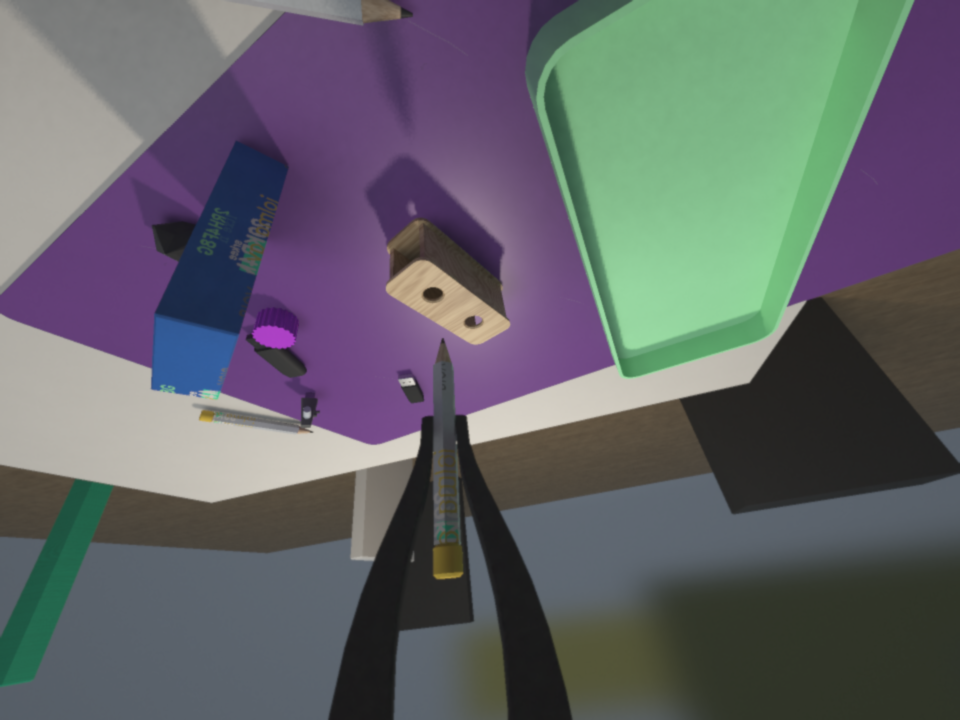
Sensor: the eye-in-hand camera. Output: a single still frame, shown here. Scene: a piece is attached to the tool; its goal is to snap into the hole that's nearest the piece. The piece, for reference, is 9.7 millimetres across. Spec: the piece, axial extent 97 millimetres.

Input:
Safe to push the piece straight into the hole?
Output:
No. Swing the piece's rear end 2° right, pivoting on its leading end. Shift the piece 3.2 mm left and 2.2 mm to the far side. Then guide it straight in.
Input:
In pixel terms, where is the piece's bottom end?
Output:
(442, 338)
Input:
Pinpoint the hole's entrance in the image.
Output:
(433, 295)
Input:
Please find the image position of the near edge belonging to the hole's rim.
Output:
(432, 288)
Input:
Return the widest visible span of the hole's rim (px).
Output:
20 px
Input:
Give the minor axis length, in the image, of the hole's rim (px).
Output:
14 px
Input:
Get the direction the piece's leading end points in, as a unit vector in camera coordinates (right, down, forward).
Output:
[-0.07, -0.84, 0.54]
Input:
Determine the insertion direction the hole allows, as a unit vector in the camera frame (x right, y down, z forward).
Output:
[-0.11, -0.84, 0.54]
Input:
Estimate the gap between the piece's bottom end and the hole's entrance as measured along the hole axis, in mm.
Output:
29.5 mm
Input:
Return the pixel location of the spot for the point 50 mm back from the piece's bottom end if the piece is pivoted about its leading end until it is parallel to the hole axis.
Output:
(450, 440)
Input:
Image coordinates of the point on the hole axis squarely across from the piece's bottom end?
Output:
(436, 341)
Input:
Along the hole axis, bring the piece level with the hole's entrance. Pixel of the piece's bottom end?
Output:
(439, 292)
